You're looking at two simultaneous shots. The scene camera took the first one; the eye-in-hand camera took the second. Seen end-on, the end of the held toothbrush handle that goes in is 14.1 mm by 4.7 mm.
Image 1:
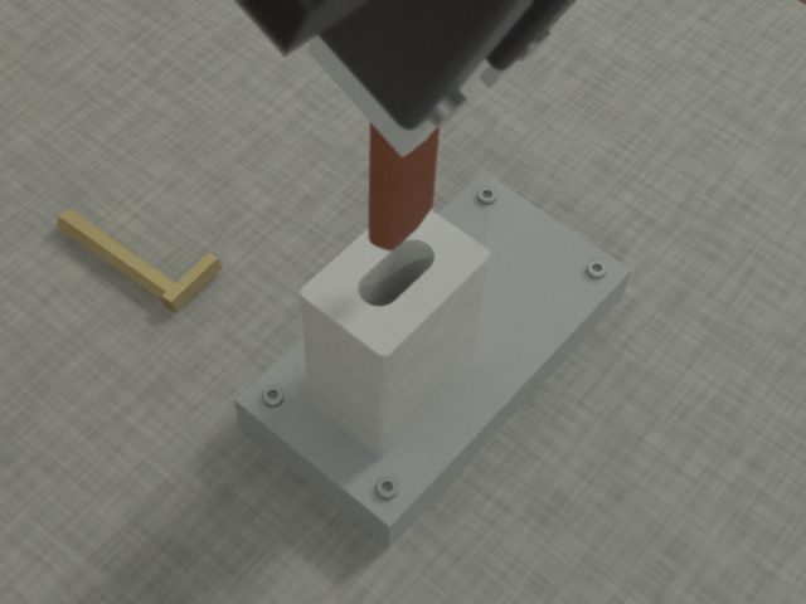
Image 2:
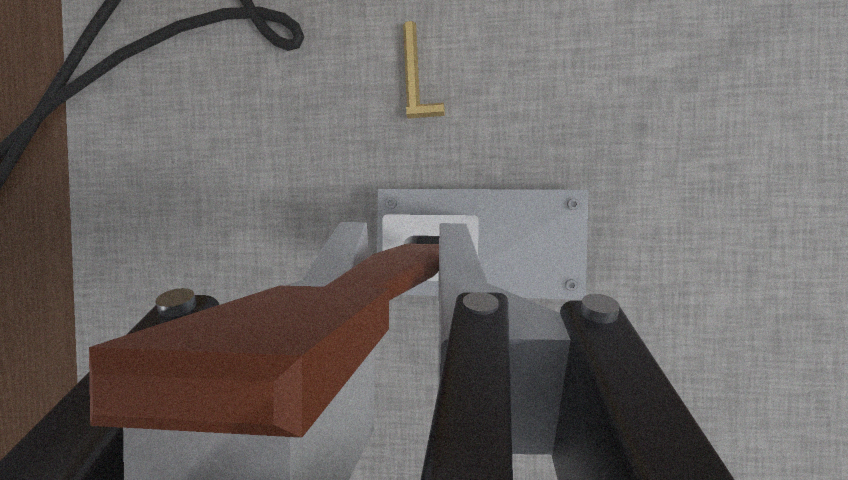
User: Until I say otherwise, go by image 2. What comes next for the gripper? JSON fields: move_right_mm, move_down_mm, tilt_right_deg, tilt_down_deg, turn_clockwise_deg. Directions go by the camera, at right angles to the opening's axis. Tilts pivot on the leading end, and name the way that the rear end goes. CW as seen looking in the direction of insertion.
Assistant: {"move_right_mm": 0.0, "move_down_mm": -0.4, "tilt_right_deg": 0, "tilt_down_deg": 0, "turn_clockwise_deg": 0}
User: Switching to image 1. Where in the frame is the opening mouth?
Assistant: [396, 272]
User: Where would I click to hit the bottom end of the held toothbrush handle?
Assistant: [400, 234]
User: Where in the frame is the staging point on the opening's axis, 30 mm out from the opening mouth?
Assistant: [401, 162]
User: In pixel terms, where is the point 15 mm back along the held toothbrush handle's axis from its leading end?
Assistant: [403, 177]
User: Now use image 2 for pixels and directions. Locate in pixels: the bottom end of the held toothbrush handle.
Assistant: [425, 251]
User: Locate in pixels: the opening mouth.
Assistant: [429, 247]
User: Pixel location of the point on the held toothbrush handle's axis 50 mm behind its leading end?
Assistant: [398, 267]
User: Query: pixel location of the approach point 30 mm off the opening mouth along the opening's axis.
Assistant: [418, 254]
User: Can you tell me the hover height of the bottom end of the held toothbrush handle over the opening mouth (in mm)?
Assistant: 12 mm
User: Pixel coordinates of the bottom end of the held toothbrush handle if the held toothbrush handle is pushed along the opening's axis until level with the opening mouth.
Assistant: [429, 249]
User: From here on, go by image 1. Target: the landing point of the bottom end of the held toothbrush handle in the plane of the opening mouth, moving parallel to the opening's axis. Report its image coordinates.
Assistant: [398, 273]
